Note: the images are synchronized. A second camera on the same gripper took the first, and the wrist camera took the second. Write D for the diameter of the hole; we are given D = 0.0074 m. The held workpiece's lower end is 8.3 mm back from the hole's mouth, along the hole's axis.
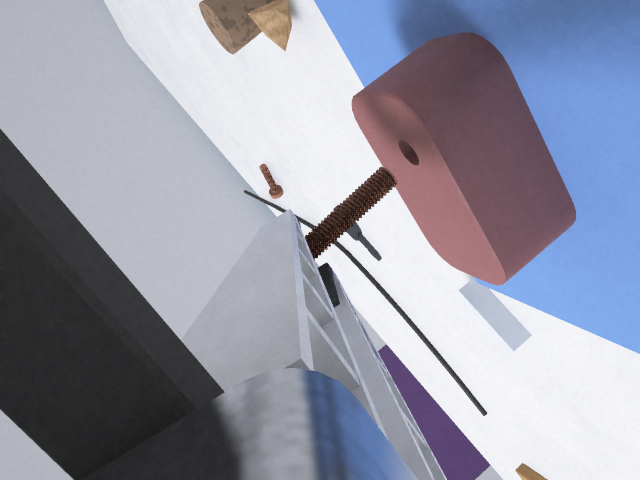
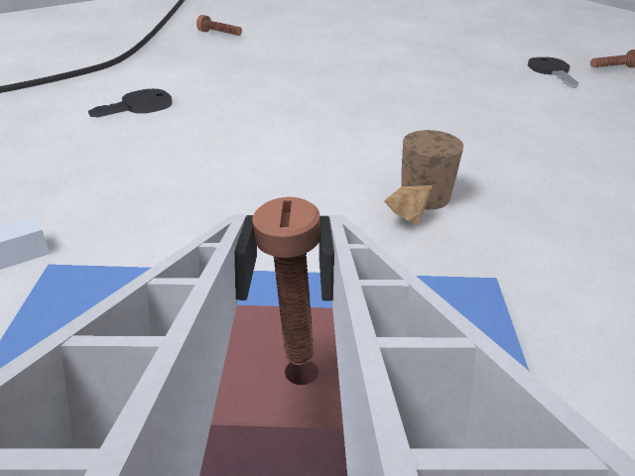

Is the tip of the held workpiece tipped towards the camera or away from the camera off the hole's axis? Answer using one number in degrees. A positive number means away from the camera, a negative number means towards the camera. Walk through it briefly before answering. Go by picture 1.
If it were straight, the held workpiece would be seen about 71° from end-on
It's seen about 71° from end-on
Its back end leans 71 - 71 = 0°
=> 0
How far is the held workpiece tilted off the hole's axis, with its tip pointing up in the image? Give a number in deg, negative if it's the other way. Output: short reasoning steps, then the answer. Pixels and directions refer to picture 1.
Tip at [389, 175]
20 mm back along its center line: [327, 232]
If it were straight, that would be at [323, 227]
The difference has a component of 6.5 px down in the image
At about 4.35 px/mm, that's 6.5 / 4.35 = 1.5 mm
Its back end leans asin(1.5 / 20) = 4° that way, so its tip points up in the image
=> 4
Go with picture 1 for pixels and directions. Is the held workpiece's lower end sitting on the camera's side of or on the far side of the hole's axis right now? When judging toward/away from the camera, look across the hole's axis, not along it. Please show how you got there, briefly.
Picture 1: tip at [389, 175], hole at [408, 153]
Picture 2: tip at [299, 354], hole at [301, 371]
Let g be the gap along the axis, d the offset away from picture 1's camera, and s the offset downward in picture 1
s ≈ 1.4 mm
In picture 1 it looks 6.8 mm out along the axis: 0.93 g + 0.36 d = 6.8
In picture 2 it looks 3.4 mm out along the axis: 0.67 g + 0.7 d - 0.24 s = 3.4
Solving: g = 8.3 mm, d = -2.6 mm
=> camera's side
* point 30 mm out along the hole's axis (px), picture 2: [302, 261]
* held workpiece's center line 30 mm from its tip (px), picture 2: [288, 236]
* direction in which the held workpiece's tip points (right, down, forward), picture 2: [0.05, 0.80, 0.60]
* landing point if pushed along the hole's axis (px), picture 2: [299, 382]
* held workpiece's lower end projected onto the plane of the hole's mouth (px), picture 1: [415, 155]
